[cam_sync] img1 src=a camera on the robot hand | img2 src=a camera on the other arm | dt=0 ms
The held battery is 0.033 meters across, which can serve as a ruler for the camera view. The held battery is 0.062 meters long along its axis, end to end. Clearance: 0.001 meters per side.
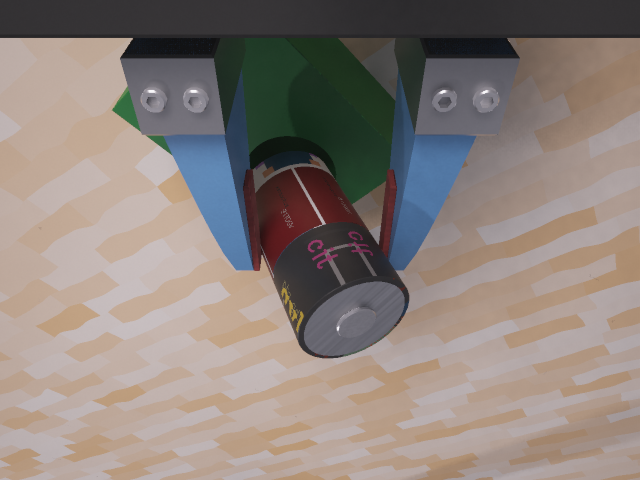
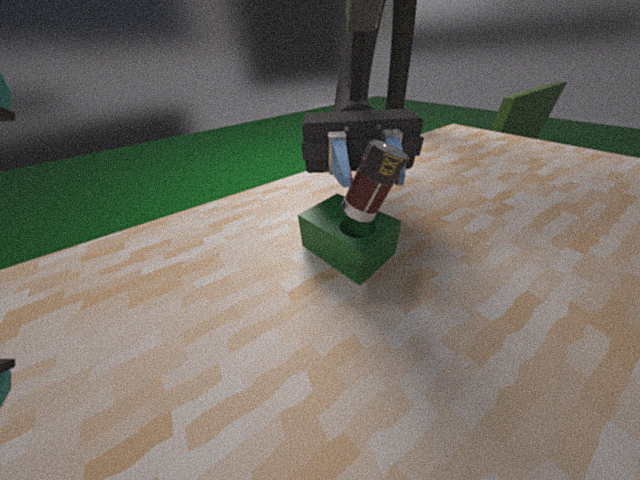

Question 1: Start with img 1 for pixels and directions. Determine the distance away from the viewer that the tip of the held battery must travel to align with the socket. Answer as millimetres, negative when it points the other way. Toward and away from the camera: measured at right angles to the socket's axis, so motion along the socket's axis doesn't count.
4.4
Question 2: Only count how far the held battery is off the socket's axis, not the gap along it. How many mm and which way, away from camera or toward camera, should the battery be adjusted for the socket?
4.4 mm away from the camera.
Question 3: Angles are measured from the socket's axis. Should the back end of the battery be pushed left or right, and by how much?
Left, 22°
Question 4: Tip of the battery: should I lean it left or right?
Right.
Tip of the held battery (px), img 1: (286, 190)
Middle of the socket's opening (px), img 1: (290, 176)
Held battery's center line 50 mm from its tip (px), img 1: (340, 291)
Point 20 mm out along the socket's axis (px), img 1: (286, 209)
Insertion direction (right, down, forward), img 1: [0.02, -0.69, 0.73]
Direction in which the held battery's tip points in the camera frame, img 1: [-0.35, -0.65, 0.68]
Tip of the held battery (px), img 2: (357, 211)
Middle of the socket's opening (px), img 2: (357, 226)
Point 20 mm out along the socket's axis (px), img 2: (358, 209)
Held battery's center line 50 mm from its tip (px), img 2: (383, 162)
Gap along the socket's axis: 14.9 mm
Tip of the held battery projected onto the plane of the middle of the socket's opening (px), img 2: (356, 223)
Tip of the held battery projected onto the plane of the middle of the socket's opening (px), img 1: (289, 166)
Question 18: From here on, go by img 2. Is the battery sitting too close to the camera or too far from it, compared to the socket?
Too far
